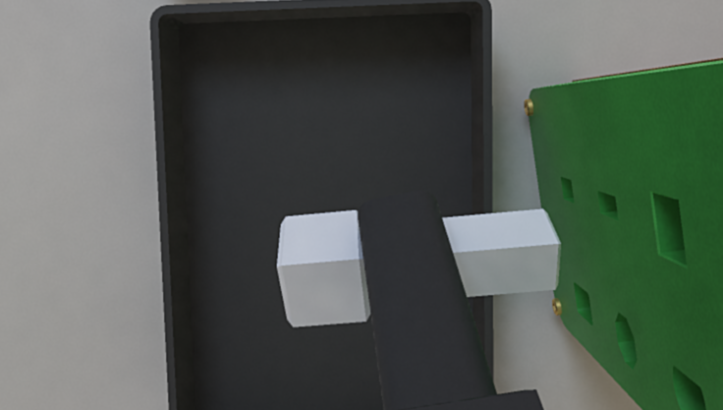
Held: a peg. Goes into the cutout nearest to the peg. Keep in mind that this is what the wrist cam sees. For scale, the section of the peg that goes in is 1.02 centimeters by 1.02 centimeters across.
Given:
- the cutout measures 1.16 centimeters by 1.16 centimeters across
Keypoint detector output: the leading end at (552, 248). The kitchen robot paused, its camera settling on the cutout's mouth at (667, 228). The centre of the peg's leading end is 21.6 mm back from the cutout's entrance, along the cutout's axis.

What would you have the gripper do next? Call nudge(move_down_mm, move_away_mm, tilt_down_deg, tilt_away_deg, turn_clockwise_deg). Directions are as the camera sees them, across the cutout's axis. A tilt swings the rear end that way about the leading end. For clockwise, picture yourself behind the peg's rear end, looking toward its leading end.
nudge(-0.6, 4.4, 4, 1, -27)

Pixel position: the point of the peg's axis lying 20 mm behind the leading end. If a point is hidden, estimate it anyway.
(438, 258)

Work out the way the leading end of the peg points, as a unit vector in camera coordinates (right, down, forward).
[0.99, -0.10, -0.09]

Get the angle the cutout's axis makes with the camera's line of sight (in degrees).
70

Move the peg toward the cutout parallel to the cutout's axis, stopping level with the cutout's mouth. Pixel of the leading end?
(678, 230)
